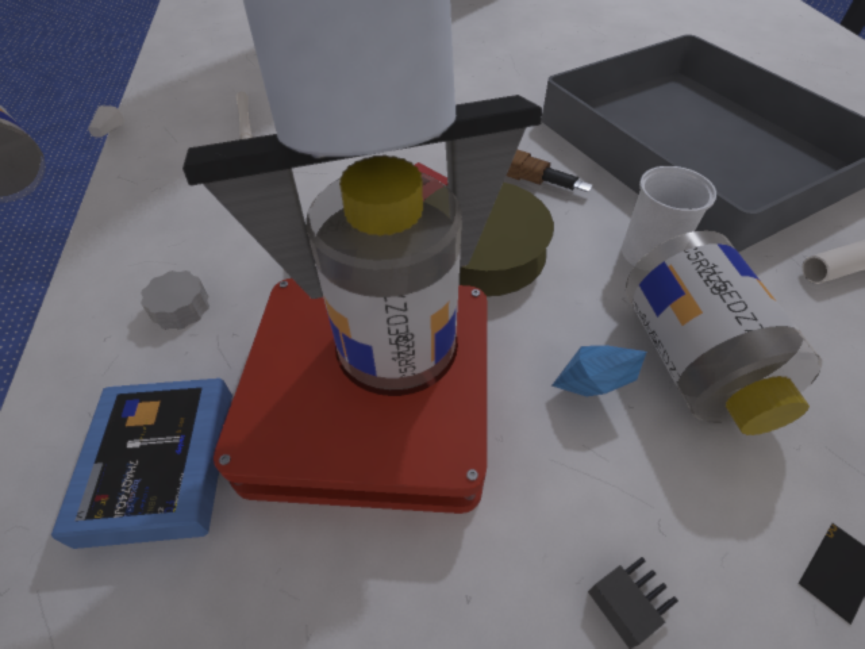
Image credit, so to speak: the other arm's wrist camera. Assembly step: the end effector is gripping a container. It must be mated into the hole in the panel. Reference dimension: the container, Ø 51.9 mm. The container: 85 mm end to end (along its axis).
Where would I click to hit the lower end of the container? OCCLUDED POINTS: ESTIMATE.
(396, 341)
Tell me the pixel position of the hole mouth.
(396, 343)
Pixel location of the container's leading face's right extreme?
(450, 336)
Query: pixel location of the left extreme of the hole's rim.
(335, 349)
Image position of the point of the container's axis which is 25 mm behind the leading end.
(393, 304)
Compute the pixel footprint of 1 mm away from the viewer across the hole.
1.8
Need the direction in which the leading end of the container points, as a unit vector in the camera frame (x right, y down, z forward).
[0.00, 0.63, 0.78]
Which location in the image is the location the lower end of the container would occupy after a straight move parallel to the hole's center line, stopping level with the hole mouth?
(396, 343)
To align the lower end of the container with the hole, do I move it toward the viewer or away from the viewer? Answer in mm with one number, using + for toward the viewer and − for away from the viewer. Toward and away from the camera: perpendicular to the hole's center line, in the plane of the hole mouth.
0.0
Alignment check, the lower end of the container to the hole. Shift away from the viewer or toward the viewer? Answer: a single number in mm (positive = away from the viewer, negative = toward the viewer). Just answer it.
0.0
